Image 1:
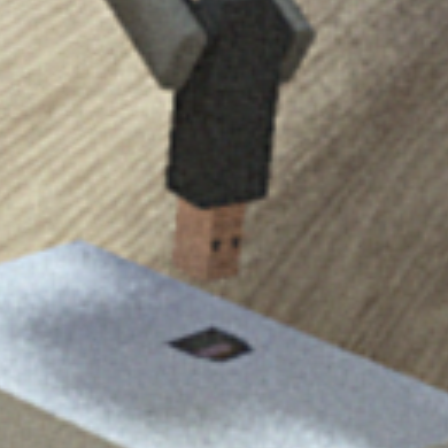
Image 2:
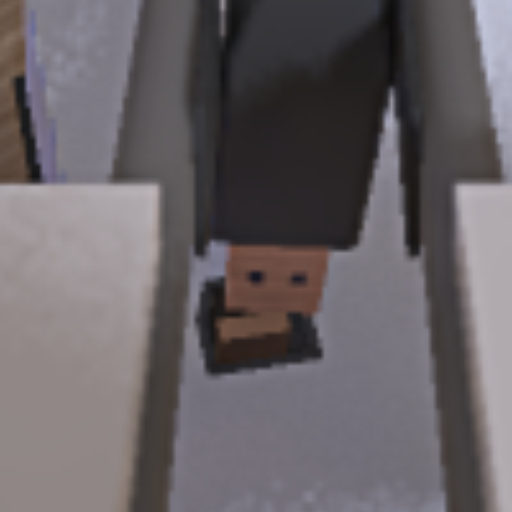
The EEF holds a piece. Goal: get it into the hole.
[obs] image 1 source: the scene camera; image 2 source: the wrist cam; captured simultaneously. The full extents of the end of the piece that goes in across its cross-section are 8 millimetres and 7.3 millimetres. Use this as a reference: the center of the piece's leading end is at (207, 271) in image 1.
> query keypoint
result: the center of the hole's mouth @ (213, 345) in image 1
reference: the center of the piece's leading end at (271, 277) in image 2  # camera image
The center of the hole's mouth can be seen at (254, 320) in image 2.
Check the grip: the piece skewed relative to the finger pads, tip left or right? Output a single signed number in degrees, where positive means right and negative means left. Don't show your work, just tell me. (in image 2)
-5
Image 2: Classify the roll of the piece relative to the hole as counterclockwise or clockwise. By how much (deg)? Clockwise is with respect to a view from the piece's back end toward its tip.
13 deg clockwise
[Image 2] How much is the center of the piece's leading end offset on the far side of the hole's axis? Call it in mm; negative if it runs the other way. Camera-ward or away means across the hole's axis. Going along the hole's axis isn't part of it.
-2.2
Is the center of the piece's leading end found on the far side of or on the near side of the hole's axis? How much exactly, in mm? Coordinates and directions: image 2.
2.2 mm to the near side
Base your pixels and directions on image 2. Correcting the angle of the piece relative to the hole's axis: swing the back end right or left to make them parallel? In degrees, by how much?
0 deg
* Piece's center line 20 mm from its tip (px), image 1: (220, 142)
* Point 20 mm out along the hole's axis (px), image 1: (226, 219)
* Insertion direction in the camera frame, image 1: [-0.03, 0.88, 0.47]
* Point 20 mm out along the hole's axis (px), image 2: (272, 197)
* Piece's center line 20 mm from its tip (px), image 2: (292, 142)
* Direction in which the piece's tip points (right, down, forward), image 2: [-0.09, 0.62, 0.78]
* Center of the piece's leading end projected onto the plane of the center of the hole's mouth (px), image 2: (261, 342)
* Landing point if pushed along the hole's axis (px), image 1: (200, 341)
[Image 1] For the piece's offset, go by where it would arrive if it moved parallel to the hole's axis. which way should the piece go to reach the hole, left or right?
right
